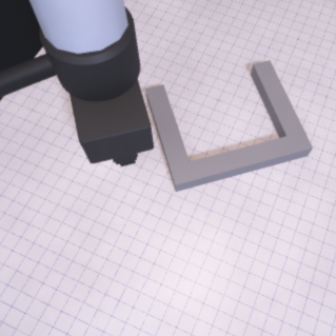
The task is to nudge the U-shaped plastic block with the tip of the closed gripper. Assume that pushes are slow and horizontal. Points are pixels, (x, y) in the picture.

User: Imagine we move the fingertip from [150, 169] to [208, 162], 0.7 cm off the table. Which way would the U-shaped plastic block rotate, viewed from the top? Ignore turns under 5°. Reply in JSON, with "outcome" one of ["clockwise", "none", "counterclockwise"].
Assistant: {"outcome": "counterclockwise"}
